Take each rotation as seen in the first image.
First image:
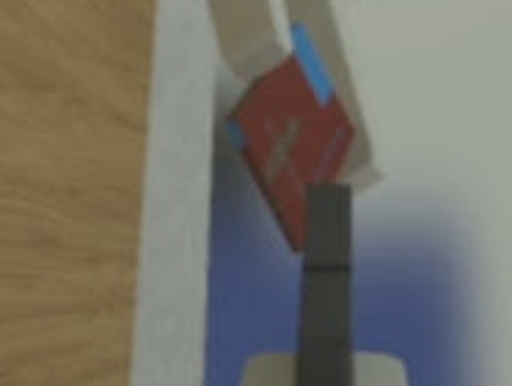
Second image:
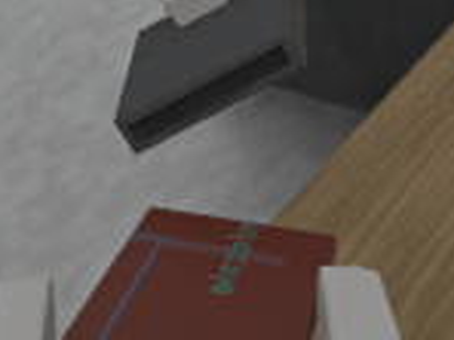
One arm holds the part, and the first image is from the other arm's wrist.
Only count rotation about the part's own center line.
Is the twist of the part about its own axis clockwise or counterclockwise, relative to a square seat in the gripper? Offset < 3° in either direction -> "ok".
ok

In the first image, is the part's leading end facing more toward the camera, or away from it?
toward
